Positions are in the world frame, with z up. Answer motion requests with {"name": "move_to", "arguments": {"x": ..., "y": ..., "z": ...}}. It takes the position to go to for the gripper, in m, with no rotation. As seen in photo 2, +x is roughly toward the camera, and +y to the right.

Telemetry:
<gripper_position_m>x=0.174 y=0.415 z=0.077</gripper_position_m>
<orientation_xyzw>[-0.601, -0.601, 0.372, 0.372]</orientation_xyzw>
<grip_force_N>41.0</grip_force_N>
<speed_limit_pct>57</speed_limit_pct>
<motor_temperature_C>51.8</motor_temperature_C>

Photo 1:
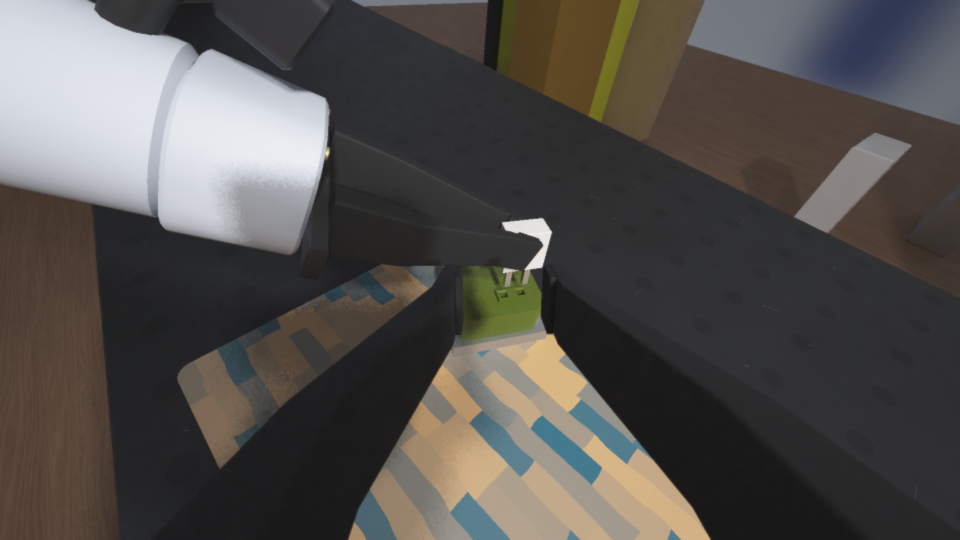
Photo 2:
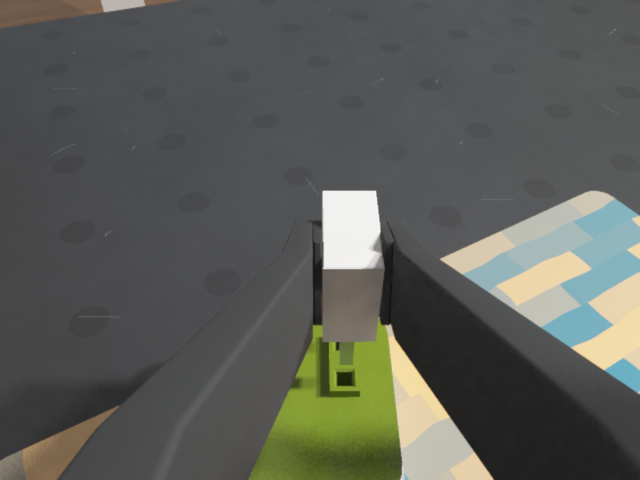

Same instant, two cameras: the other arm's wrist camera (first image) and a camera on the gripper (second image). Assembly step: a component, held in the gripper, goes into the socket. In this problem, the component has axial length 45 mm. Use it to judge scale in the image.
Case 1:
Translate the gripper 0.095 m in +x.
{"name": "move_to", "arguments": {"x": 0.269, "y": 0.415, "z": 0.077}}
